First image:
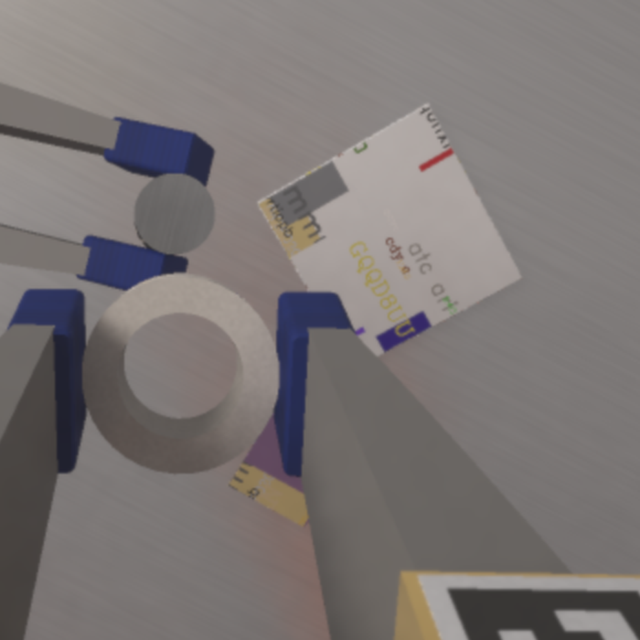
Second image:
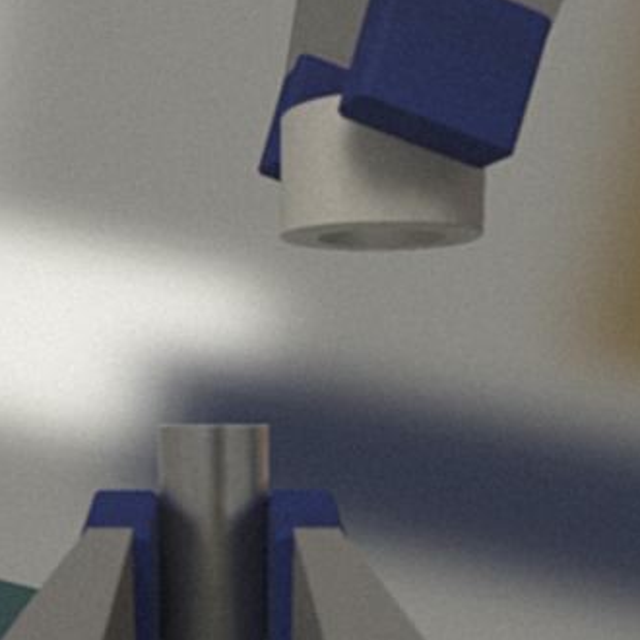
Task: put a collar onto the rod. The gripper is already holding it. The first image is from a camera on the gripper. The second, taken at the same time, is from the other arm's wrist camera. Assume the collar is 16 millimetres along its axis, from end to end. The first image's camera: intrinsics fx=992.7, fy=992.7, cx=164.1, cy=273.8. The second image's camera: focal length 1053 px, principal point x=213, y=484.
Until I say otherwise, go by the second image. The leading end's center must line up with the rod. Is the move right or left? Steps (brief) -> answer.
Leading end at x=380, y=238, rod at x=213, y=425
Gap along the axis ≈ 26.1 mm
Pushed straight on, it lands at x=378, y=424
Its miss has a component of 165.2 px right
Scale that way ≈ 7.22 px/mm
Offset = 165.2 / 7.22 = 22.9 mm
Final answer: left

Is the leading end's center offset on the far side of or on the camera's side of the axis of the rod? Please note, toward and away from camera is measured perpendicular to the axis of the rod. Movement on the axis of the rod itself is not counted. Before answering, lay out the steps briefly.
Leading end at x=380, y=238, rod at x=213, y=425
Gap along the axis ≈ 26.1 mm
Pushed straight on, it lands at x=378, y=424
Its miss has a component of 0.4 px away from the camera
Scale that way ≈ 0.05 px/mm
Offset = 0.4 / 0.05 = 8.0 mm
Final answer: far side

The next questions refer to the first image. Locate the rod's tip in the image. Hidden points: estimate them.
x=174, y=214

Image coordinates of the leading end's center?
x=180, y=362

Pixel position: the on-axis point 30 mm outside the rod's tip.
x=179, y=208

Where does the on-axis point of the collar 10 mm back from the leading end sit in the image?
x=180, y=370

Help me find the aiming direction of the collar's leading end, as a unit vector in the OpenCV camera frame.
[0.02, -0.03, 1.00]

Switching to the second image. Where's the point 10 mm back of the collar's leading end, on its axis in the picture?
x=382, y=165

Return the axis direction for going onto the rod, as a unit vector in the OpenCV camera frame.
[0.00, 1.00, 0.06]

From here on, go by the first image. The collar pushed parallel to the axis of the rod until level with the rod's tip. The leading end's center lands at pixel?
x=176, y=345

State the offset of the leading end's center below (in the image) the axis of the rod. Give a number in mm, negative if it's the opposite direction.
+24.2

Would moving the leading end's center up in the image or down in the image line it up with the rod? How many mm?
24.2 mm up
